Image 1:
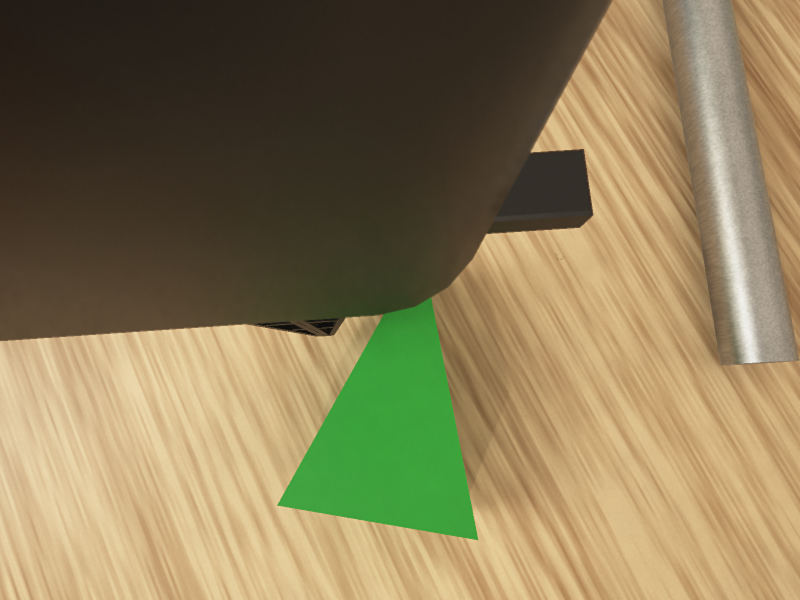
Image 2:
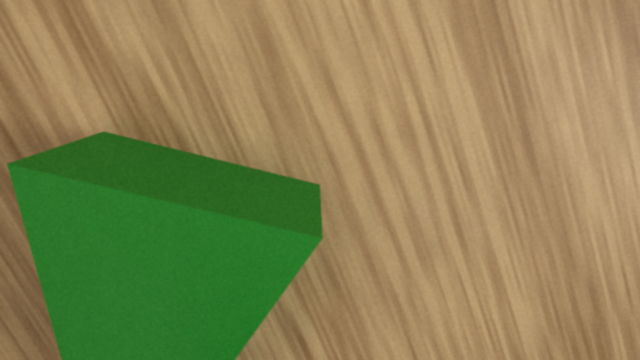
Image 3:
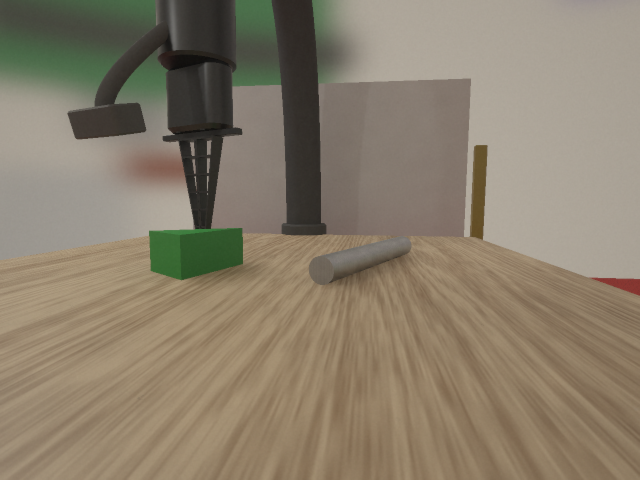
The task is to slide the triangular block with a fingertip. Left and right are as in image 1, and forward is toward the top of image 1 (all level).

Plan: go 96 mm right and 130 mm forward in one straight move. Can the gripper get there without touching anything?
Yes
